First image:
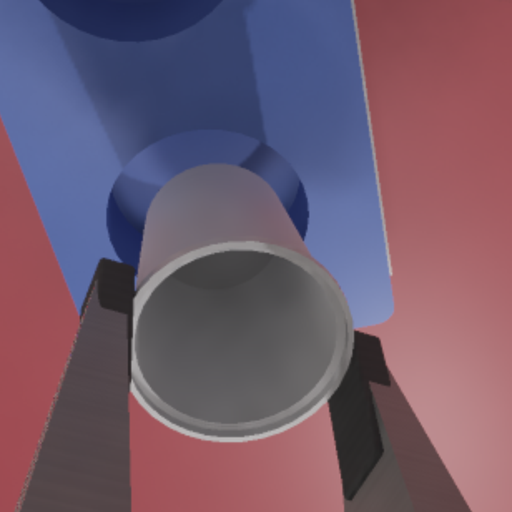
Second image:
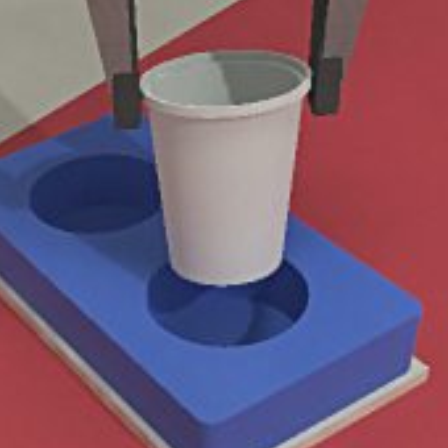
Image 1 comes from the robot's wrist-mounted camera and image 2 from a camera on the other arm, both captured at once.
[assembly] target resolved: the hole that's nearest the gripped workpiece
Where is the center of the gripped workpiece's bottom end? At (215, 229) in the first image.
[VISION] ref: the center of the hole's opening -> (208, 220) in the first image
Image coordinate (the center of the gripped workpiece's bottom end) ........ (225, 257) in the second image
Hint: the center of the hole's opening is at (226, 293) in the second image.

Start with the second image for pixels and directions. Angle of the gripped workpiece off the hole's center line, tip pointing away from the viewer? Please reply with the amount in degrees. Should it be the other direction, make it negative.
-8

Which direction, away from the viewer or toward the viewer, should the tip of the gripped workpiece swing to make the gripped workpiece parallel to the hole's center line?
away

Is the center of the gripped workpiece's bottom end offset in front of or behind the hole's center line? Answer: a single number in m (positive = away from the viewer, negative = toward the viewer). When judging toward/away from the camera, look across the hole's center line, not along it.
+0.0035

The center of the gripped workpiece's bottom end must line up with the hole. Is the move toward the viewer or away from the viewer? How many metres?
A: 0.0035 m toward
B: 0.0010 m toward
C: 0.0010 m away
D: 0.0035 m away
A

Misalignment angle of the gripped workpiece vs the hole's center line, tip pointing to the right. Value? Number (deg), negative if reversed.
+1
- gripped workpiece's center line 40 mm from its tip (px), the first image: (234, 332)
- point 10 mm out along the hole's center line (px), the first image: (209, 247)
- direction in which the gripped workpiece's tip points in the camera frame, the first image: [-0.10, -0.53, 0.84]
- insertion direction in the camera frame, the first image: [-0.05, -0.64, 0.76]
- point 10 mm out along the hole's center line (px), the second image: (226, 261)
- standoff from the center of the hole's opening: 0.0085 m
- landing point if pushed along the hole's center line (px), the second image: (225, 284)
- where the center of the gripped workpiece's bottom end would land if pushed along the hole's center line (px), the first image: (213, 206)

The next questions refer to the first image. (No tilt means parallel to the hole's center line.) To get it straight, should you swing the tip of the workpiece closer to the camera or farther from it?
closer

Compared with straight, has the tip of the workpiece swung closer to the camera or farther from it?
farther
